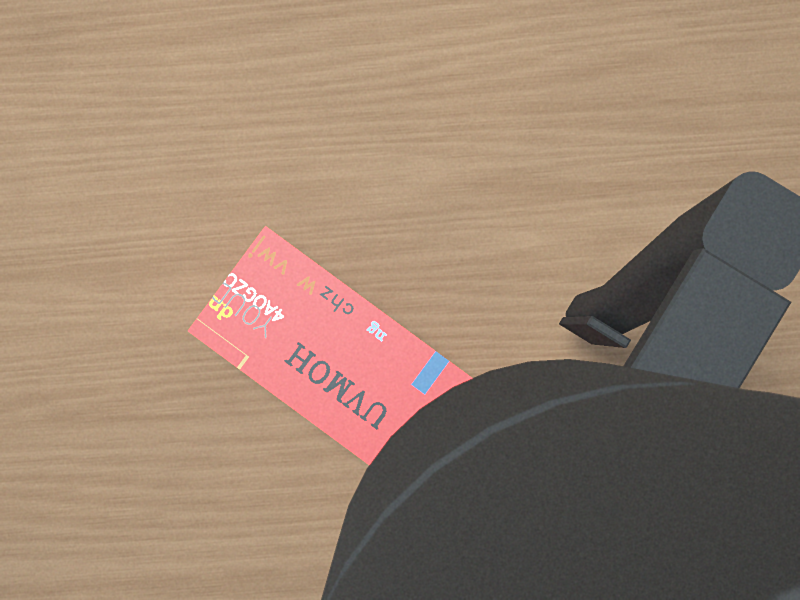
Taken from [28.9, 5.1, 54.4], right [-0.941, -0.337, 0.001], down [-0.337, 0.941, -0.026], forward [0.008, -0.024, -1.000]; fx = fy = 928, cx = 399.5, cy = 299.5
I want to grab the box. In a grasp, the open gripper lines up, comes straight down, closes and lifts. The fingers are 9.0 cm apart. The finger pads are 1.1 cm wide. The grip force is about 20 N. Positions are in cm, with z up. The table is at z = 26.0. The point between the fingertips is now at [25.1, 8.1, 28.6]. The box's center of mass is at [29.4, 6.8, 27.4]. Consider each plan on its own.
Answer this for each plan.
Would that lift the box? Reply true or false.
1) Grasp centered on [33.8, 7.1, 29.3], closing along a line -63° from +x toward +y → false
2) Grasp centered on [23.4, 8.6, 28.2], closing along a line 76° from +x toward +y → false
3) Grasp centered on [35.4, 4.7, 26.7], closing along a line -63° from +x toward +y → false
